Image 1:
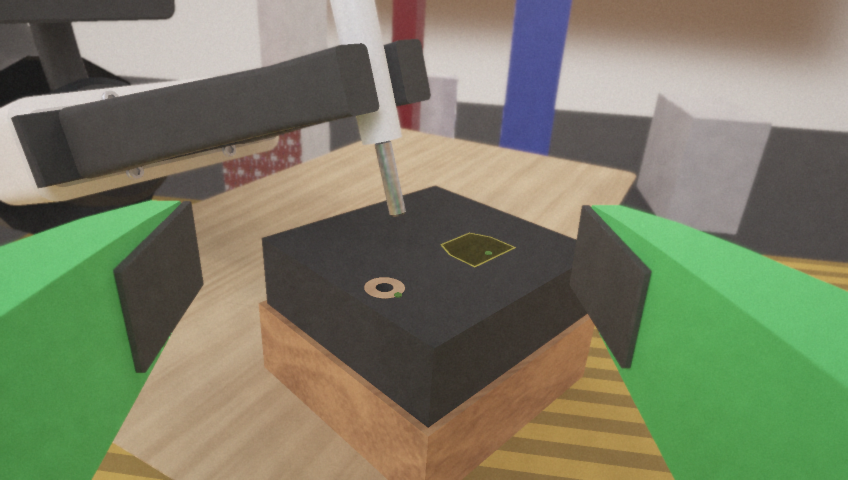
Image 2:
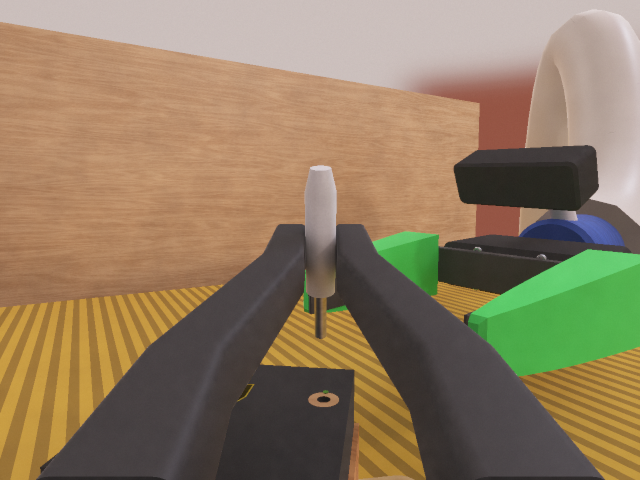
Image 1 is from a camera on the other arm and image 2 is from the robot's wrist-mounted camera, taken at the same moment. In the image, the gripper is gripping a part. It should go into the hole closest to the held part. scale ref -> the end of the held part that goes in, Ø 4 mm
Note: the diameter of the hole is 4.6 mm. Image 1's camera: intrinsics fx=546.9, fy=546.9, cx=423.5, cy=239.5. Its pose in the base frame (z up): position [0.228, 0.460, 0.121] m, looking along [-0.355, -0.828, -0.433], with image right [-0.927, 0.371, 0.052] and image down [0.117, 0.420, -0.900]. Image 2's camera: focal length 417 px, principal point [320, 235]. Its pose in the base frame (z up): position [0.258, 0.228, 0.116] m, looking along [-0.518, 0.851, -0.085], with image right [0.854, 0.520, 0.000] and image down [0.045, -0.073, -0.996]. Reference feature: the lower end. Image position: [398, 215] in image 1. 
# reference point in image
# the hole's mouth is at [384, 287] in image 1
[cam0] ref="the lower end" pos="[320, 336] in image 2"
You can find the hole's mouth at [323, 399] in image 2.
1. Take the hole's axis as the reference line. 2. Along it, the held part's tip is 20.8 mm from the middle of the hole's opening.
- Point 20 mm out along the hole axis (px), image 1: [386, 216]
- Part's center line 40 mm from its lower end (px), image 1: [361, 41]
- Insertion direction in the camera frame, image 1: [-0.05, 0.90, 0.43]
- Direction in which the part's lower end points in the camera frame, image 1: [0.19, 0.95, 0.25]
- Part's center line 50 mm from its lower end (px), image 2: [320, 195]
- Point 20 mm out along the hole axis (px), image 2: [323, 341]
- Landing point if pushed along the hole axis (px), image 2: [320, 395]
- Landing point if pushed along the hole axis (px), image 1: [395, 289]

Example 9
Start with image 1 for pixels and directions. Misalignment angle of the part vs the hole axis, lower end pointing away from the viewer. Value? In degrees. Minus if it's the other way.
-11

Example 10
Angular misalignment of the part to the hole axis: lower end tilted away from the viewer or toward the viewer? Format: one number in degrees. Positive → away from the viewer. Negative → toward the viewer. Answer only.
-11

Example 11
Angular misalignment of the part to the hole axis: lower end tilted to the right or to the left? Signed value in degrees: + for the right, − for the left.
14

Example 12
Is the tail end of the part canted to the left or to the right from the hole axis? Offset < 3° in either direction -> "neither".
Left

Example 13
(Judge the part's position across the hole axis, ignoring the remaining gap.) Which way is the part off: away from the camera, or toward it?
toward

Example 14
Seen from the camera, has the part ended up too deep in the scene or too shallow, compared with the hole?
Too shallow

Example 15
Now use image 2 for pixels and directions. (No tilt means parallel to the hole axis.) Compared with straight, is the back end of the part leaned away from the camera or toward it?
Toward the camera

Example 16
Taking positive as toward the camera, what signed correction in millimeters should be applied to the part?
+2.8 mm

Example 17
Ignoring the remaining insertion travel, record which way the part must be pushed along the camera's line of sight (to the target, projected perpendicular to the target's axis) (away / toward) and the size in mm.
Toward, 2.8 mm
